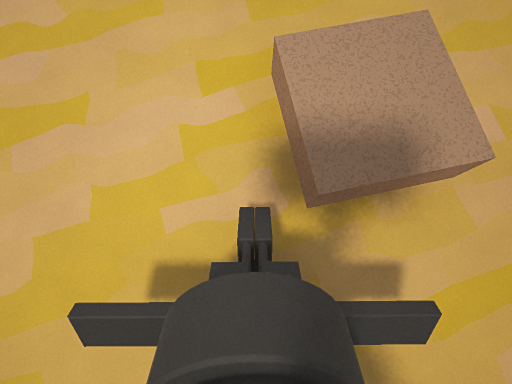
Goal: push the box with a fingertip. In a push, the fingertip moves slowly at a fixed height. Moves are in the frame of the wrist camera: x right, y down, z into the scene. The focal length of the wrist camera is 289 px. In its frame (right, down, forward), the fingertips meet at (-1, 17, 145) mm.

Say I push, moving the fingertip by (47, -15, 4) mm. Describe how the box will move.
It slides, and turns counterclockwise by about 20° (seen from above).
